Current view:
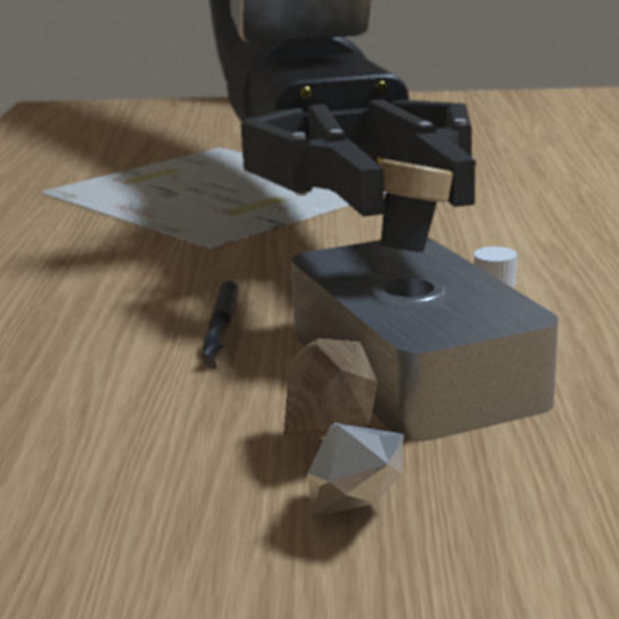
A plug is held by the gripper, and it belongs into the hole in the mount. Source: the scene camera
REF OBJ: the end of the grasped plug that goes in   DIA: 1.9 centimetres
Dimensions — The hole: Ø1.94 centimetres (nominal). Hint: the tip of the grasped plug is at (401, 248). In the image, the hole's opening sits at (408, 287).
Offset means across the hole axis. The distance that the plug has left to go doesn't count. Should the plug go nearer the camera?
Yes
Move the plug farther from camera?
No
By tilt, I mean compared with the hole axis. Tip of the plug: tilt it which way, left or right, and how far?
11° to the right
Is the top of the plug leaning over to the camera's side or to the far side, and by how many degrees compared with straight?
To the far side, 15 degrees.
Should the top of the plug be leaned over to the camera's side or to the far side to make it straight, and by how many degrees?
To the camera's side, 15 degrees.
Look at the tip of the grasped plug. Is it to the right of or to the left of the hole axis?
left
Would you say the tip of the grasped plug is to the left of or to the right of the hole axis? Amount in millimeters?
left, 2.4 mm
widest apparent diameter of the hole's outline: 52 px
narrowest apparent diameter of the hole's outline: 19 px
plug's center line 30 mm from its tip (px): (416, 167)
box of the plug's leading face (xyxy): [380, 243, 423, 252]
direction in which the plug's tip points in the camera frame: [-0.18, 0.97, 0.17]
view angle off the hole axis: 69°
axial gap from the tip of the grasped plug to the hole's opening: 13.0 mm
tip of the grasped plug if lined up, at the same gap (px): (408, 254)
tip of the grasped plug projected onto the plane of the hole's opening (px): (402, 281)
